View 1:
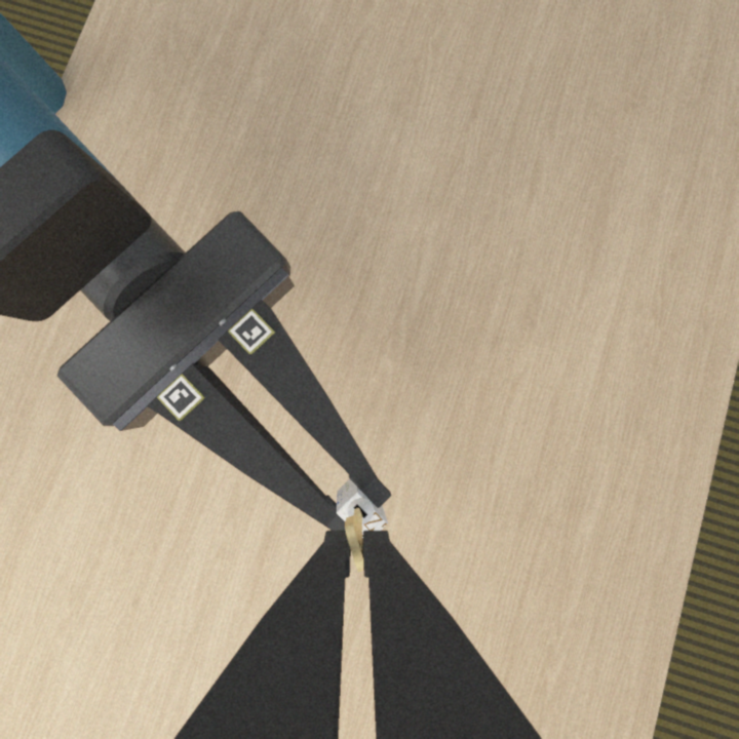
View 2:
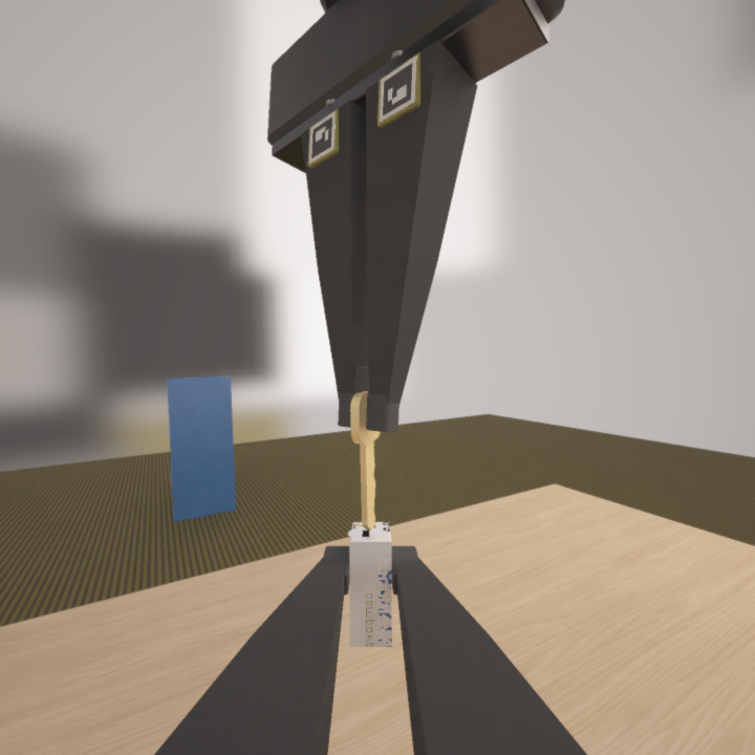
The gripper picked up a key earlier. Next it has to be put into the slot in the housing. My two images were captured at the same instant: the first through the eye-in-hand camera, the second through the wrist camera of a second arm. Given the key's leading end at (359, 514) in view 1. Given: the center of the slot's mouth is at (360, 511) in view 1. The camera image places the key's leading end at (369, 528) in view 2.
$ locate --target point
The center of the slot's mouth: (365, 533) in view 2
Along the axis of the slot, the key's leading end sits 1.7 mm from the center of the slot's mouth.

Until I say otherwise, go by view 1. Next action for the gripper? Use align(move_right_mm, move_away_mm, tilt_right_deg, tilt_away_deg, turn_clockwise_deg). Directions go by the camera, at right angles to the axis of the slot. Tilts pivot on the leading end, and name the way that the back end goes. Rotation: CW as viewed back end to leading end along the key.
align(1.0, -0.9, 3, 7, -26)
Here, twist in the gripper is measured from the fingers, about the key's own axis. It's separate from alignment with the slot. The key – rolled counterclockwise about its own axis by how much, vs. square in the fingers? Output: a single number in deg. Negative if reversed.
18
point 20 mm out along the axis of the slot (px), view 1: (362, 527)
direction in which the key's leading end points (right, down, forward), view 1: [0.01, 0.12, 0.99]
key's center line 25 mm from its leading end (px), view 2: (367, 463)
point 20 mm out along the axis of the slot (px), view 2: (366, 479)
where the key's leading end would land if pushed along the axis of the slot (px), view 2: (369, 533)
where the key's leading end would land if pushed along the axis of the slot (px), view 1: (358, 513)
